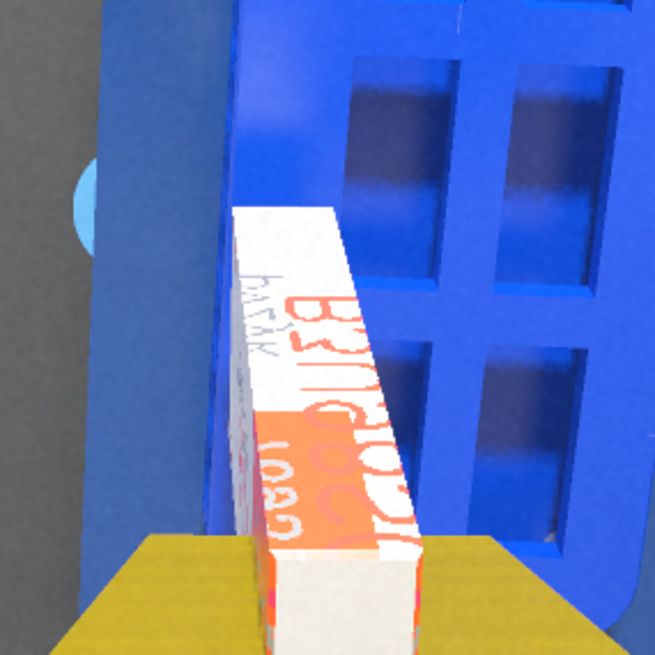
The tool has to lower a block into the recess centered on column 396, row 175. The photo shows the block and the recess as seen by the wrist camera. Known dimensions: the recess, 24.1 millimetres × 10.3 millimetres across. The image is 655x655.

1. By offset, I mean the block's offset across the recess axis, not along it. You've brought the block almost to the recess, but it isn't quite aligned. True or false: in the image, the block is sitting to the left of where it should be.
True

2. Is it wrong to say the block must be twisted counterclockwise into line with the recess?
Yes

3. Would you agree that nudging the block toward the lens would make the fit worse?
No

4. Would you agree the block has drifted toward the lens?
No
